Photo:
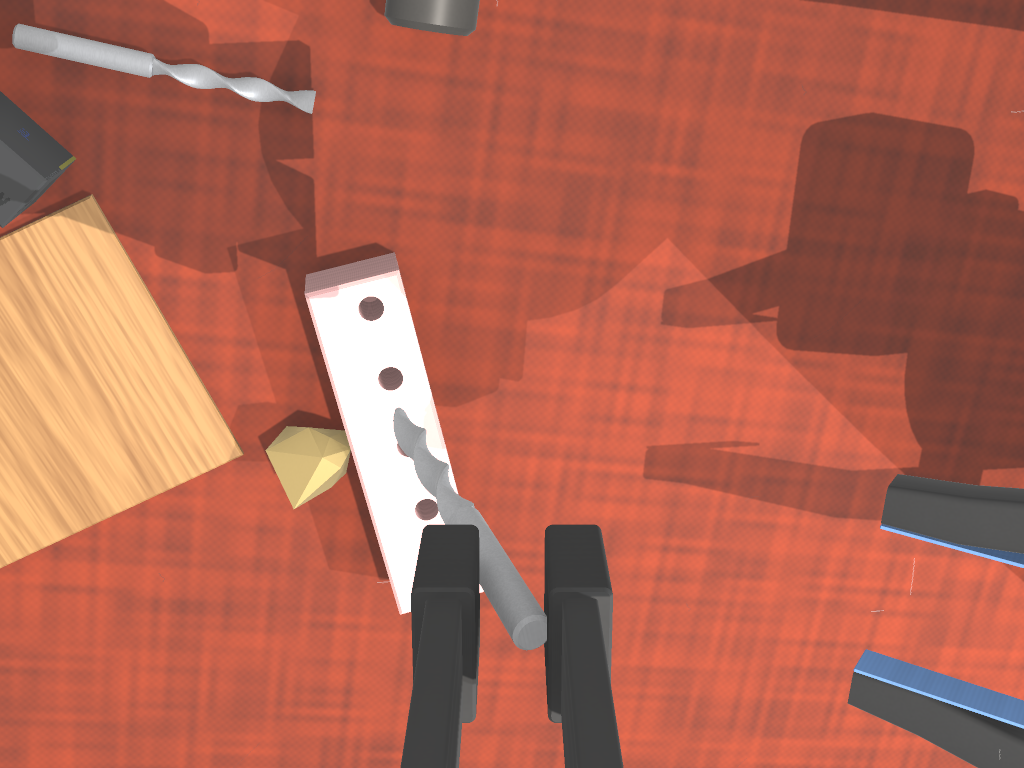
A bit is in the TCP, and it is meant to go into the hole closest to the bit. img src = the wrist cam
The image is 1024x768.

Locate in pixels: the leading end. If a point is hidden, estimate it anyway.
[402, 420]
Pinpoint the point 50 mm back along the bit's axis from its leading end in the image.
[473, 536]
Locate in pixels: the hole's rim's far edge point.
[373, 320]
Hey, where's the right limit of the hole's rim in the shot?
[383, 306]
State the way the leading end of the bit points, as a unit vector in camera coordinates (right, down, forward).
[-0.33, -0.38, 0.86]
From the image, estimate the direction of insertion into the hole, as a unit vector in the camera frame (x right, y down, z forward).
[-0.15, -0.34, 0.93]
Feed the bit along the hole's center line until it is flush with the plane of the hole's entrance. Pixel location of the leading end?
[383, 306]
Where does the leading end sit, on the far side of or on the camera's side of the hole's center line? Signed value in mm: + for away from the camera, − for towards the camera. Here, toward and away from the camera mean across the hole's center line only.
0
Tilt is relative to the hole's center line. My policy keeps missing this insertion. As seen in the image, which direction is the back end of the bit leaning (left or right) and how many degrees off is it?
Right, 11 degrees
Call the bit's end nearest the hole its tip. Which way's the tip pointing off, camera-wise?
Toward the camera.
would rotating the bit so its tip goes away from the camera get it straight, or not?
yes
